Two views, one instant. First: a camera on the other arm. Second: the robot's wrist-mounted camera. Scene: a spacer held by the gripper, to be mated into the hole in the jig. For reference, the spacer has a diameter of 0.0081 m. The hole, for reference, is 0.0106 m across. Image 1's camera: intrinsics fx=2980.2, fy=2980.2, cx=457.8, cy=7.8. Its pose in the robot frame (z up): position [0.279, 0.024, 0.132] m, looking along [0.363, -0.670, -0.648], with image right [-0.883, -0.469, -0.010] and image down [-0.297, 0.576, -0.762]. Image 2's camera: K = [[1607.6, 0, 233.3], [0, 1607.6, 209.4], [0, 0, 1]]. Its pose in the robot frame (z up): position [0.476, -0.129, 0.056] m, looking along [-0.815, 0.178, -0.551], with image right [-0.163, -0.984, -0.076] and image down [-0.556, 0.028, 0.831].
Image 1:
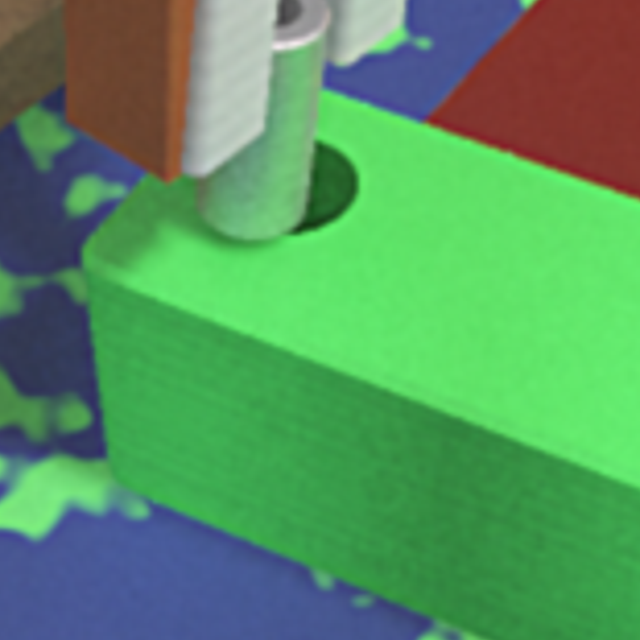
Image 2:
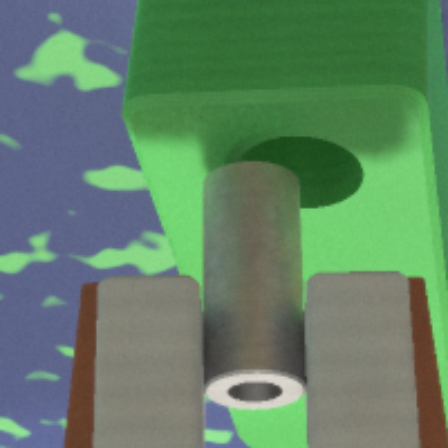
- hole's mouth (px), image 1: (288,185)
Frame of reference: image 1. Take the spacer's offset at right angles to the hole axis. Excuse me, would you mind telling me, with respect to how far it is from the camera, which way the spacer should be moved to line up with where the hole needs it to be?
Farther from the camera
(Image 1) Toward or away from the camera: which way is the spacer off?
Toward the camera
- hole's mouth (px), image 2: (300,173)
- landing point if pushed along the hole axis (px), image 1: (252,215)
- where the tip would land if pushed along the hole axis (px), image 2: (252,169)
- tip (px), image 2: (251,185)
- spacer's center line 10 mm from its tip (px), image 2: (253,293)
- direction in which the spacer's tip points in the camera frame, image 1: [-0.12, 0.76, 0.64]
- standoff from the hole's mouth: 2 mm
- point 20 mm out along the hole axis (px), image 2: (286,384)
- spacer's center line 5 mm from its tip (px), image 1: (256,150)
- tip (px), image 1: (250,200)
